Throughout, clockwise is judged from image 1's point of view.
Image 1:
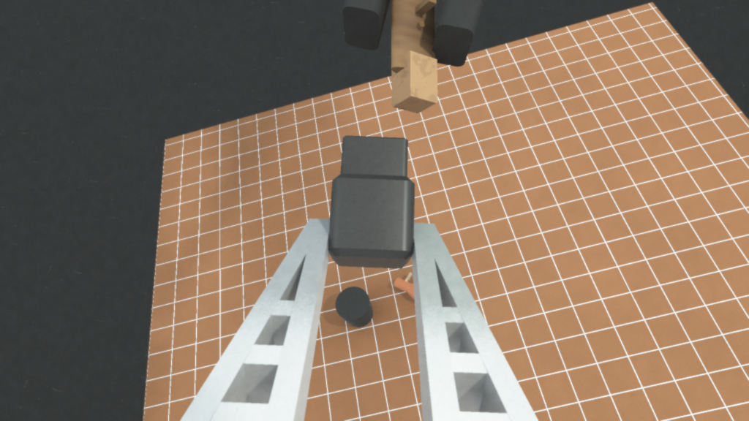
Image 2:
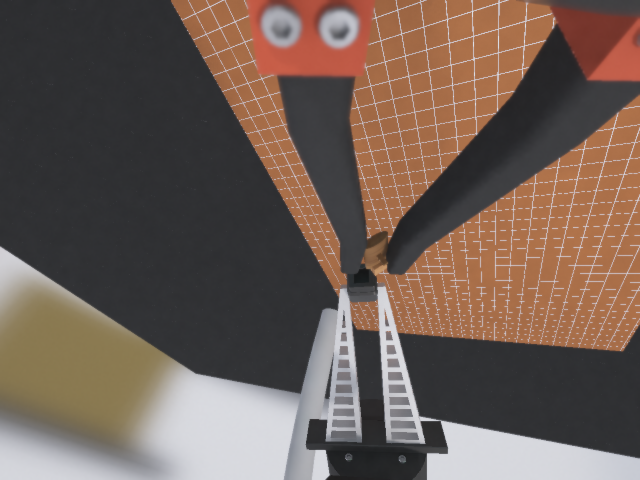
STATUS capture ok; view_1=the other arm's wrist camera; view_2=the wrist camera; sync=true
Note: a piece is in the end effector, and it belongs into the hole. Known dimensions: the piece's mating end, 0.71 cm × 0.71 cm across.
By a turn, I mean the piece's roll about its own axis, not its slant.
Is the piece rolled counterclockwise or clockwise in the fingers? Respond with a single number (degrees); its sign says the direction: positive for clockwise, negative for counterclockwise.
32

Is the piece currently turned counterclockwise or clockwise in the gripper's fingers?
clockwise
